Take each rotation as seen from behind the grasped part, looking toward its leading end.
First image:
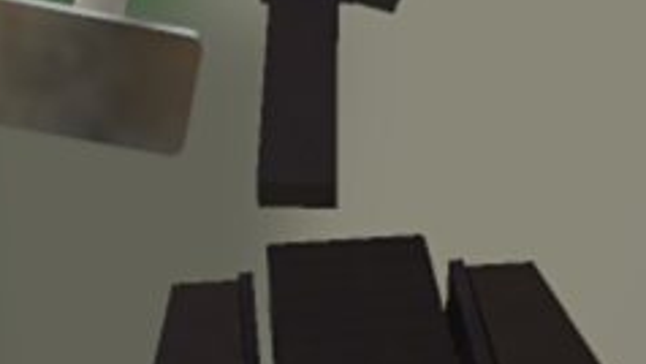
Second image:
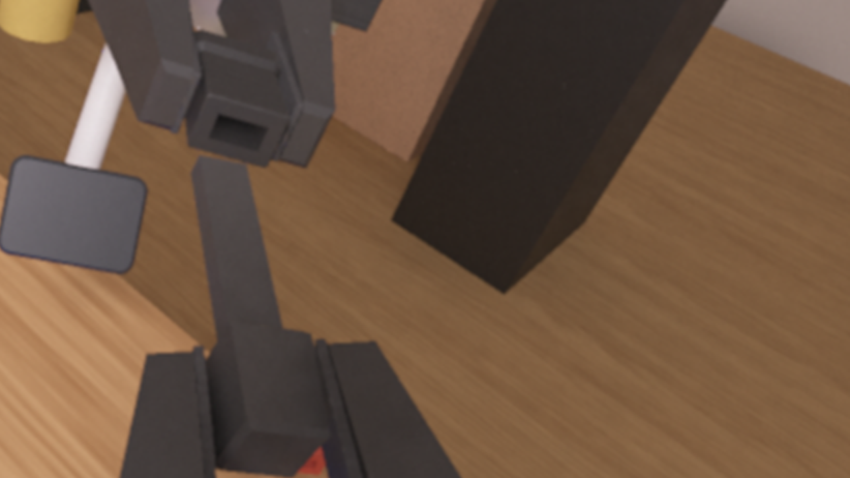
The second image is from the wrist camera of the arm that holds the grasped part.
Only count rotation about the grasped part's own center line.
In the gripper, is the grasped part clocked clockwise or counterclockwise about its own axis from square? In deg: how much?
Clockwise, 22°
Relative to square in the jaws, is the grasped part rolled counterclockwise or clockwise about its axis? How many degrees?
Clockwise, 22°
